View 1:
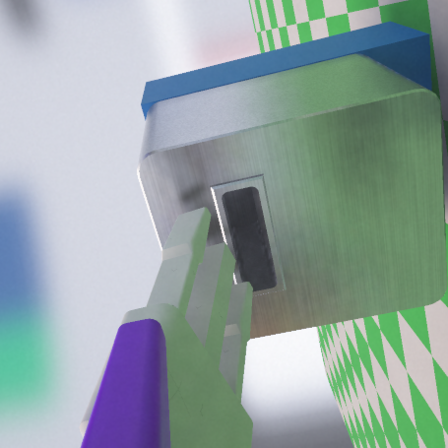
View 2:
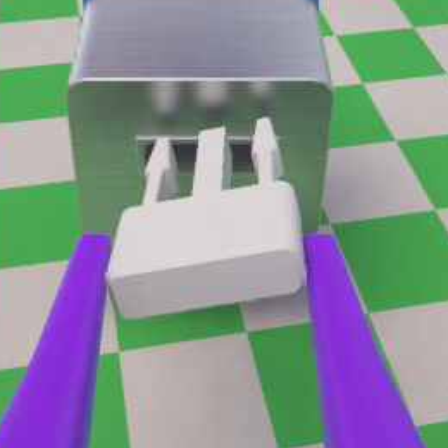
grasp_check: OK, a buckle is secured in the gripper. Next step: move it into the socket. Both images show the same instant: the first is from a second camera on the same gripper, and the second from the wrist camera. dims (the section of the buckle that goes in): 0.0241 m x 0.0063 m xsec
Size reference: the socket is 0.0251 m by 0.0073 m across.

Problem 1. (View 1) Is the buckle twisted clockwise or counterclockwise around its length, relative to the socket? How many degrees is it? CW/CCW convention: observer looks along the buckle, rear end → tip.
Counterclockwise, 13.6°
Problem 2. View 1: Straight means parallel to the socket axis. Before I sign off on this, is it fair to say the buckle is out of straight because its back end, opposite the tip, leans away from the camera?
Yes
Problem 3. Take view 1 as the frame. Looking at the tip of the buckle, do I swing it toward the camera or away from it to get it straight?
Away
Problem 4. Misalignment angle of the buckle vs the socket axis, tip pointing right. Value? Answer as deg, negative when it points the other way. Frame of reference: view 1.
13.3
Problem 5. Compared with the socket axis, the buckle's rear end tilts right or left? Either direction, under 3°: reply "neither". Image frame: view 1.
Left
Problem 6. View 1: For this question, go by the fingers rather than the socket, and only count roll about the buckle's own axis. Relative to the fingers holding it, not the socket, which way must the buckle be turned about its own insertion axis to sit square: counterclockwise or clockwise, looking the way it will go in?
Clockwise
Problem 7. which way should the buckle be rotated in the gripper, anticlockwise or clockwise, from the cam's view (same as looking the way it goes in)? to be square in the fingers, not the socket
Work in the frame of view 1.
clockwise
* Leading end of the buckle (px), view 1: (216, 253)
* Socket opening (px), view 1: (250, 242)
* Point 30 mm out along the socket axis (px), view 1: (280, 358)
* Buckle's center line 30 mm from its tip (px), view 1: (186, 391)
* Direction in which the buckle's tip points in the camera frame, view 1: [0.21, -0.47, 0.85]
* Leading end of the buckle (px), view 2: (216, 142)
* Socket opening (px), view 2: (207, 158)
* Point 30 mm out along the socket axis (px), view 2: (208, 276)
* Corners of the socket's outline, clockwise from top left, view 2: (143, 144), (272, 144), (270, 172), (145, 172)
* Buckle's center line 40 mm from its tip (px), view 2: (206, 267)
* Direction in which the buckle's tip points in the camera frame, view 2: [0.05, -0.39, 0.92]
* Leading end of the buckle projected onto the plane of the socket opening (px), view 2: (216, 130)
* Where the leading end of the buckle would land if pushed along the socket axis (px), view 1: (215, 243)
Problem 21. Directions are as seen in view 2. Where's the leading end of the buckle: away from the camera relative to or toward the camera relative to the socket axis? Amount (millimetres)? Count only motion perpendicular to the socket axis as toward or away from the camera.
Toward, 7 mm
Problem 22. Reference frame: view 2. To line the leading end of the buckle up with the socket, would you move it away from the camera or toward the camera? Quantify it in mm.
Away, 7 mm
